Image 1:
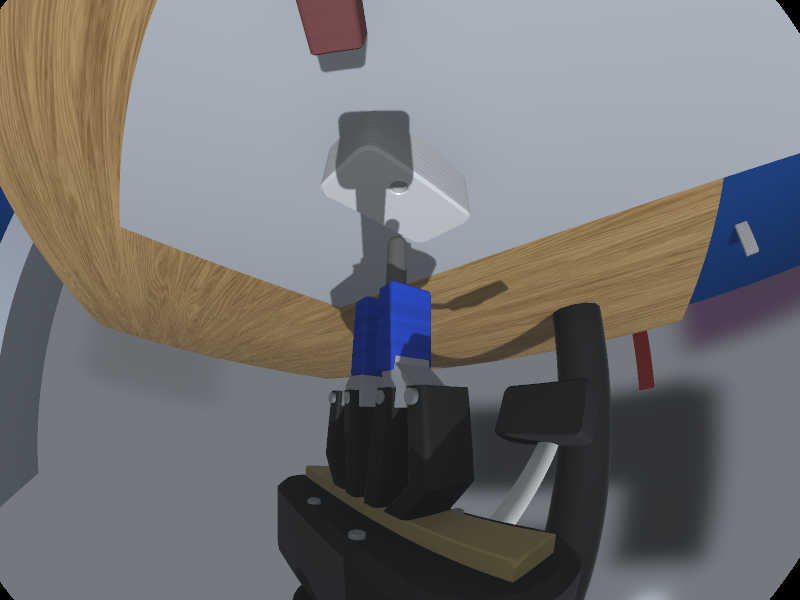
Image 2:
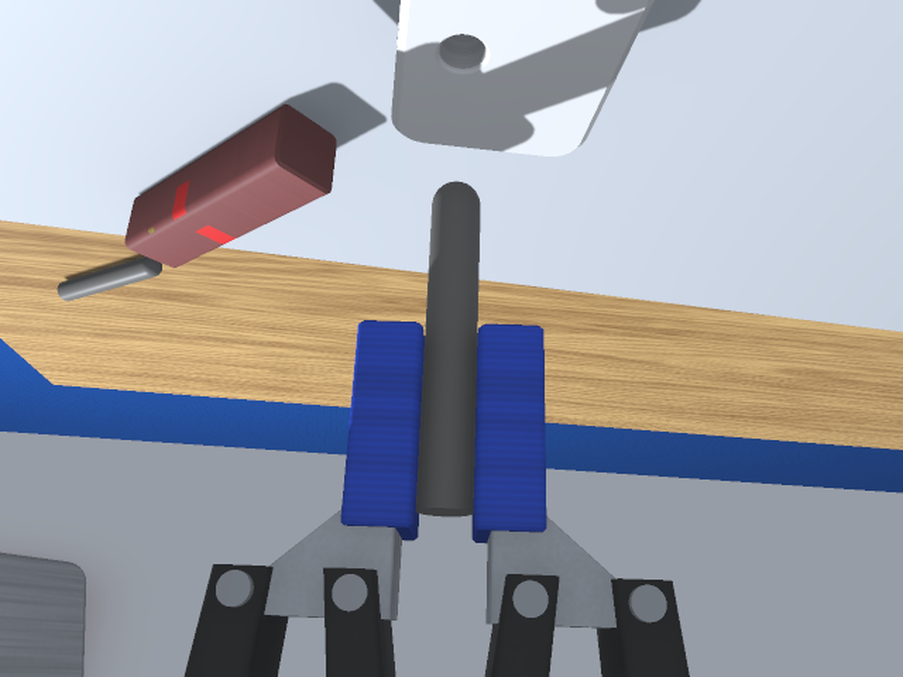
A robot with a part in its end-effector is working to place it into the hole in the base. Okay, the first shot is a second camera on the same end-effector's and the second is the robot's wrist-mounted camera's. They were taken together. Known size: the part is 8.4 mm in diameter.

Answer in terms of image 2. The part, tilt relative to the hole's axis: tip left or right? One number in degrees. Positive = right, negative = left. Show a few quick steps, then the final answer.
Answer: Tip at [457, 185]
50 mm back along its center line: [446, 473]
If it were straight, that would be at [446, 473]
The difference has a component of 0.1 px left
At about 6.77 px/mm, that's 0.1 / 6.77 = 0.0 mm
Its back end leans asin(0.0 / 50) = 0° that way
Answer: 0
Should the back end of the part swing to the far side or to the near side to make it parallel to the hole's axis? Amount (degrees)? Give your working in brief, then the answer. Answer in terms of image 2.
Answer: If it were straight, the part would be seen about 56° from end-on
It's seen about 56° from end-on
Its back end leans 56 - 56 = 0°
Answer: 0°
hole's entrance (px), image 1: [398, 188]
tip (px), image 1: [397, 237]
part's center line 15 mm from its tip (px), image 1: [396, 268]
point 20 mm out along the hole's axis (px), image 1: [397, 220]
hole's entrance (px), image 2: [462, 54]
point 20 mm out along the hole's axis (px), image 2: [459, 143]
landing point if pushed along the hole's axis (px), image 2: [462, 54]
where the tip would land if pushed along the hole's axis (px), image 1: [399, 188]
